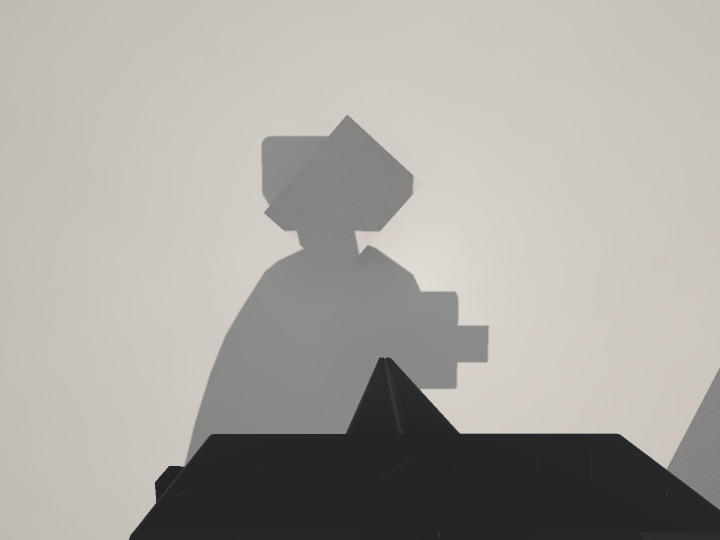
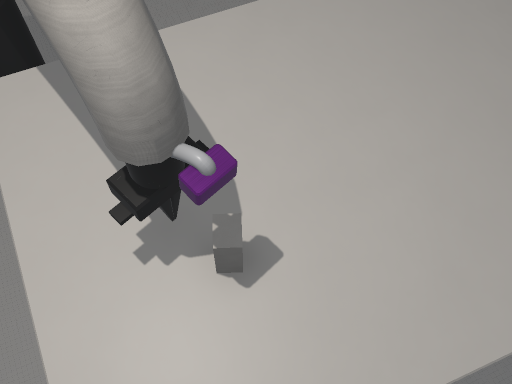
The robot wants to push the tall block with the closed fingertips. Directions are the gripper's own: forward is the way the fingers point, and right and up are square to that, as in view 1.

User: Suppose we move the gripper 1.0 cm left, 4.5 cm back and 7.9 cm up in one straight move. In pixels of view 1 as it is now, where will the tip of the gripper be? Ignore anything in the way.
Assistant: (363, 190)

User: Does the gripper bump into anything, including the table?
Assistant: Yes

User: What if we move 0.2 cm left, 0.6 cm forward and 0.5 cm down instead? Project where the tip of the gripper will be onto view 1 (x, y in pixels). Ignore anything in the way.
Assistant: (381, 370)

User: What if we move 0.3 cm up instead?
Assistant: (384, 359)

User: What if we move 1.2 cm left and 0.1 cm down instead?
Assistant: (360, 368)
